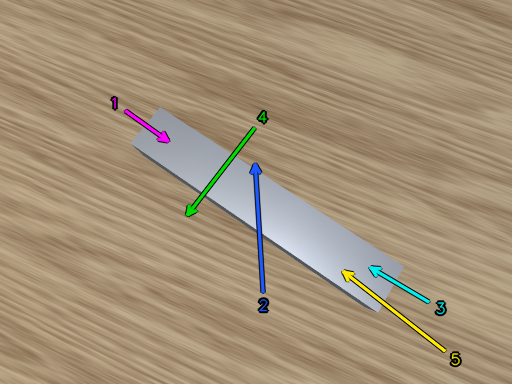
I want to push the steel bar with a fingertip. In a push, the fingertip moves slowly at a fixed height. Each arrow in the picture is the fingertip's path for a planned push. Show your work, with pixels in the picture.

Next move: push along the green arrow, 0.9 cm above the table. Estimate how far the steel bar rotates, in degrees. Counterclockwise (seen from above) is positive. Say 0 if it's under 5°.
Center of mass: (260, 205)
Path: (254, 128) to (187, 214)
Looking along the push, its line passes 3.0 cm right of the center of mass.
Pushing on the right turns it counterclockwise.
Answer: 33
